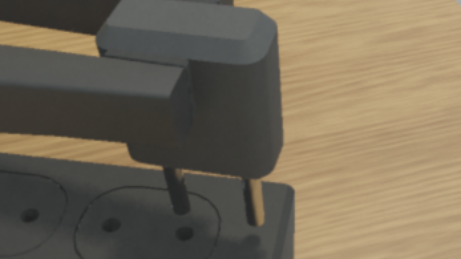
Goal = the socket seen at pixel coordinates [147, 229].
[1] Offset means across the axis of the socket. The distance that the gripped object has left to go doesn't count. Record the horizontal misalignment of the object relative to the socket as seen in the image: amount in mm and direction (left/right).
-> 17.9 mm right

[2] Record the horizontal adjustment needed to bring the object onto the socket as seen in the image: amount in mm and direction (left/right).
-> 17.9 mm left

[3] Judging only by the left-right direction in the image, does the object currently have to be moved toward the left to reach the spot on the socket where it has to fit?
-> Yes

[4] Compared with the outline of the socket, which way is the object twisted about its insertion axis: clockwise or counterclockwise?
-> It's twisted clockwise.

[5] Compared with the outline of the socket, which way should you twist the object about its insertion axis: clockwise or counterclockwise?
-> Twist it counterclockwise.

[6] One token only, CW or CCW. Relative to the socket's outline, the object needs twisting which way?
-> CCW

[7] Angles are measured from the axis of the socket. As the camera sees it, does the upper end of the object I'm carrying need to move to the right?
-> Yes

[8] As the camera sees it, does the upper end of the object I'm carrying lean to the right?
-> No

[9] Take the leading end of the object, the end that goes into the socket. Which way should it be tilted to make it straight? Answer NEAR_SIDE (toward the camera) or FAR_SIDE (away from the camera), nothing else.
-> FAR_SIDE

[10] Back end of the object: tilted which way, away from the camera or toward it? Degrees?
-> Away from the camera, 2°

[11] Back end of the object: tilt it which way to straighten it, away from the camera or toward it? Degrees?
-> Toward the camera, 2°
